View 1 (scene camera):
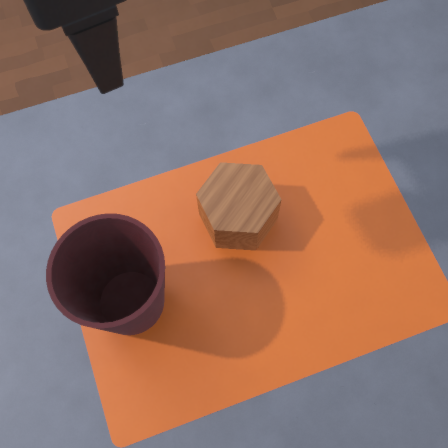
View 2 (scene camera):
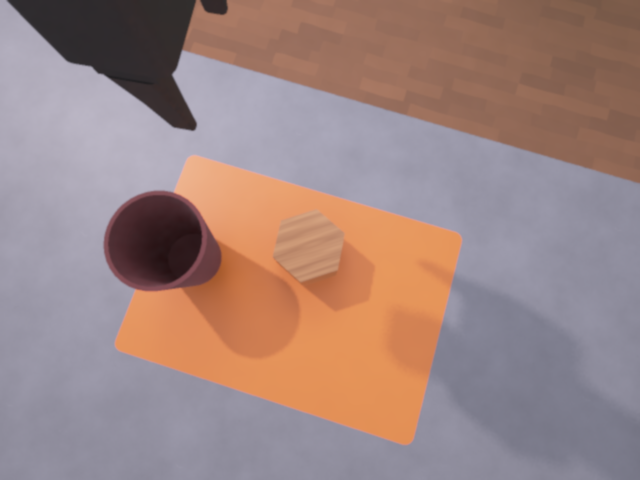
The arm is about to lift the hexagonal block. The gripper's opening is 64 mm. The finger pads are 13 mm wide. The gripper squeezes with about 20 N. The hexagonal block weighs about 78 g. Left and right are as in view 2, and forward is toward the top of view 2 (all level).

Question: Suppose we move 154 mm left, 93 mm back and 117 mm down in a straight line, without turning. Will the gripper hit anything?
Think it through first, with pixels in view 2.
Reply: Path of the gripper's tip: (201, 65) to (39, 268)
Height above the table: 204 mm to 87 mm
Nothing is in the way.
Answer: No.
